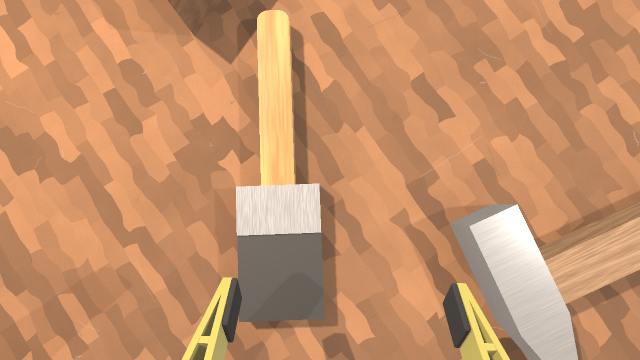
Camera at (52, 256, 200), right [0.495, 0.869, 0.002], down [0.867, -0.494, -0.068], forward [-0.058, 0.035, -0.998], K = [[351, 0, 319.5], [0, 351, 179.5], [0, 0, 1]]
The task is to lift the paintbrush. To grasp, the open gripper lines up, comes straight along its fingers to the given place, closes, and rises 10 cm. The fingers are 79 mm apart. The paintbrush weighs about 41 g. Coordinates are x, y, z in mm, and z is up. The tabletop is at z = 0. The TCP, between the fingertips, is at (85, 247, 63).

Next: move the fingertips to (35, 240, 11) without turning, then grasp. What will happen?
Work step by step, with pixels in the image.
Open fingertips: (204, 188) and (351, 192)
Their height above the table: 11 mm
Way in: clear.
The fingers overlap it by 9 mm from their tips.
Width at the pads: 45 mm
Once gripped, the pads press on it about 5° from head-on.
Weight: about 41 g
Center of mass: (279, 190)
The pads can hold that.
Answer: It's held firmly, and lifts cleanly.
